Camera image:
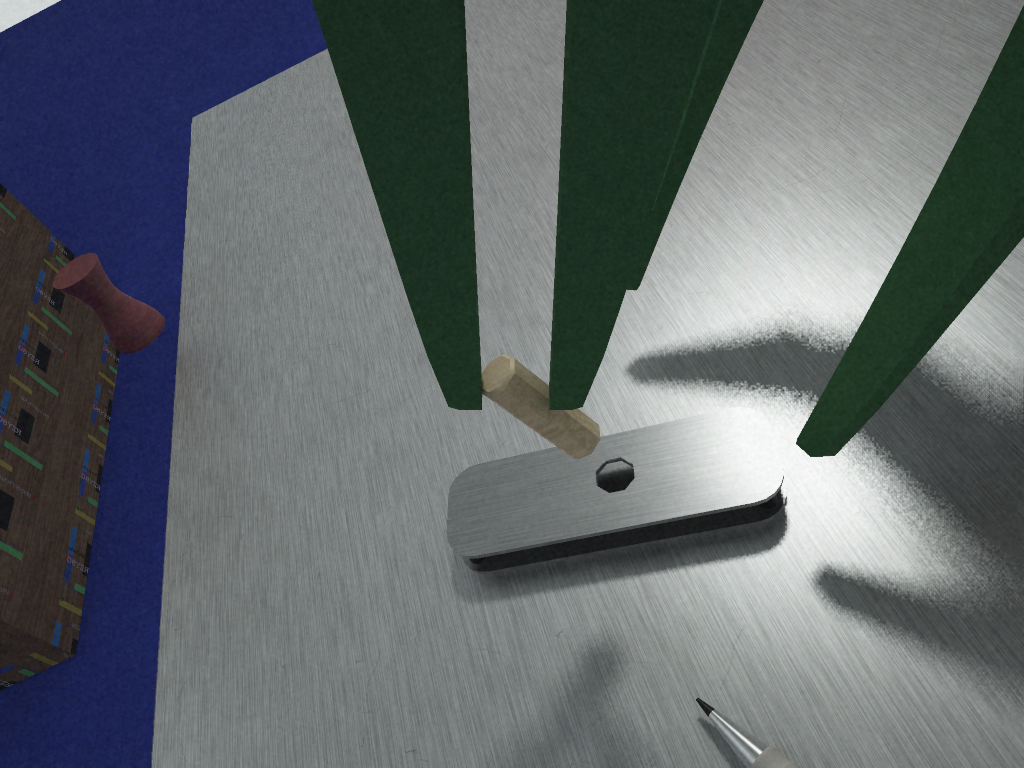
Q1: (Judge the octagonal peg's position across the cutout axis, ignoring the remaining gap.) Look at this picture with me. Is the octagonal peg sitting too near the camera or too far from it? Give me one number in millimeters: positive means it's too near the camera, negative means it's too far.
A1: +10.6 mm
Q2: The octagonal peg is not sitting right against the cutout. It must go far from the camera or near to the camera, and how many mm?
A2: Far from the camera, by 10.6 mm.
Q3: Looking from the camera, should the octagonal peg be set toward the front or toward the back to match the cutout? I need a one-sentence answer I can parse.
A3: It should be set toward the back.
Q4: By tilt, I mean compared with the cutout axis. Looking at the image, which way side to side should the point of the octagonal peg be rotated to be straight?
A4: Left
